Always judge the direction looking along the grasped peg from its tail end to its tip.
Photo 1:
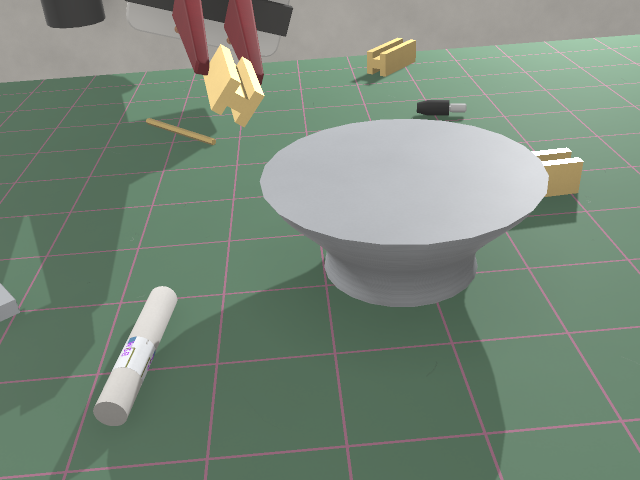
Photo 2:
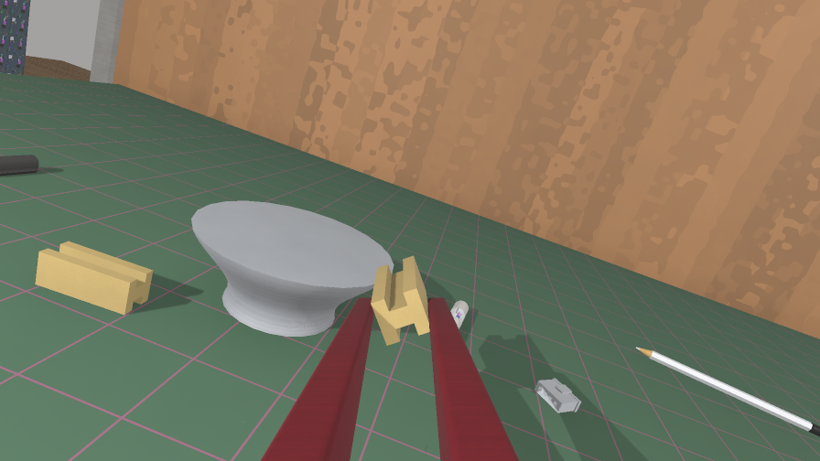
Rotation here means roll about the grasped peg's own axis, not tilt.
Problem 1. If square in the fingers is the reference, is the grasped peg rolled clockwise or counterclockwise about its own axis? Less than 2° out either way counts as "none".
Counterclockwise
